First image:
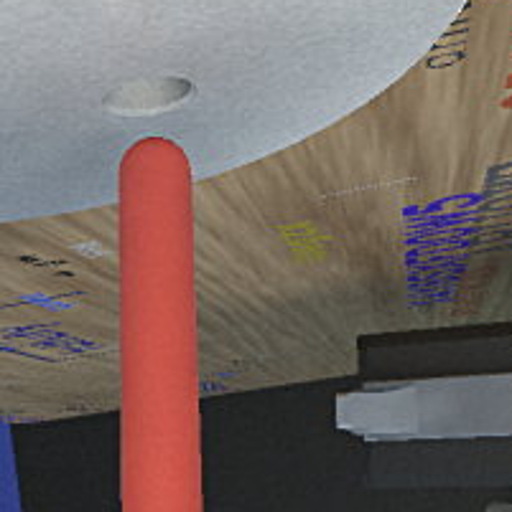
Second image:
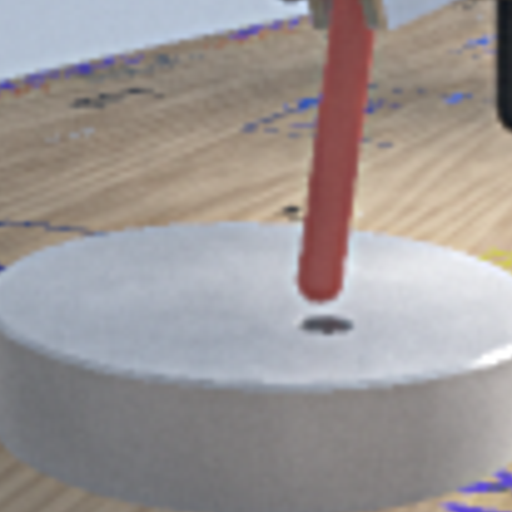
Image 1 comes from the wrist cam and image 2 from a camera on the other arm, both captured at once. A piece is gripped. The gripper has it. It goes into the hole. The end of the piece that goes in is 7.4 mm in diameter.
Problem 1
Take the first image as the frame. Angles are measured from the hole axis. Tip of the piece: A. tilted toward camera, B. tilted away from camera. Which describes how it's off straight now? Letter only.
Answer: B
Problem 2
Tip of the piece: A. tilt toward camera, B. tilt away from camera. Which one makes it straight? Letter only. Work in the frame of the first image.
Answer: A
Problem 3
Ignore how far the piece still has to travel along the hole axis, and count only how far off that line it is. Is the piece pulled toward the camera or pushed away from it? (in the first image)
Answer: pushed
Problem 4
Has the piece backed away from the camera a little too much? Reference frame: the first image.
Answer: Yes
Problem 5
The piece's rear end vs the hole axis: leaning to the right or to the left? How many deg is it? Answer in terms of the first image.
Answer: Left, 5°
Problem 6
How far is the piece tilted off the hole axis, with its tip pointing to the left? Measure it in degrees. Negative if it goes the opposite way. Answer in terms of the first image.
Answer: -5
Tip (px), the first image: (154, 144)
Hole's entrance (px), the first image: (149, 97)
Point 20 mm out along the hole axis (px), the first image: (175, 298)
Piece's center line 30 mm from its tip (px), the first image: (160, 421)
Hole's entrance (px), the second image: (324, 324)
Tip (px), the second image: (317, 303)
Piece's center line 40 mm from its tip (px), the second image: (349, 53)
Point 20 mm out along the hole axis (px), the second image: (330, 201)
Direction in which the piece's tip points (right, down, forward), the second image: [-0.12, 0.99, 0.03]
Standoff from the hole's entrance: 3.9 mm
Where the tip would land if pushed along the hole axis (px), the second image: (316, 327)
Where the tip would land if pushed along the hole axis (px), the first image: (149, 105)
